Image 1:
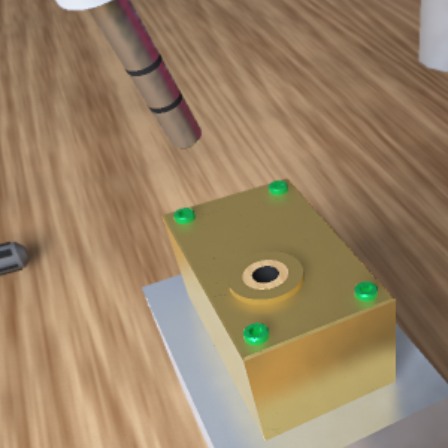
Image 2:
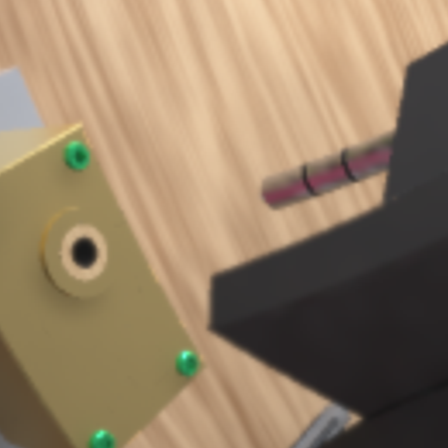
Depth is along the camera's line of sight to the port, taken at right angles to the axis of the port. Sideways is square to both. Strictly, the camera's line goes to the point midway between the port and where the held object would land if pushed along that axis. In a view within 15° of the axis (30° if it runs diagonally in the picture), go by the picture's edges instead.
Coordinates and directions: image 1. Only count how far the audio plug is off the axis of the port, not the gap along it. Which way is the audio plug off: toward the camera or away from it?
Toward the camera, 8 mm.
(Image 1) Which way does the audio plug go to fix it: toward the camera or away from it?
Away from the camera, 8 mm.
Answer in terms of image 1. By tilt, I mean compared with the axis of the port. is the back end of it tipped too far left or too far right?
left
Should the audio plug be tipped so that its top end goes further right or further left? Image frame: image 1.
right
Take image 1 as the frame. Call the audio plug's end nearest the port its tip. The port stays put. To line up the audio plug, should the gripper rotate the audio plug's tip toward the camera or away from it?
Rotate the tip 10° toward the camera.
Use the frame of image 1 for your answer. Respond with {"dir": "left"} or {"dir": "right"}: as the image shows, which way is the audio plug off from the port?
{"dir": "left"}
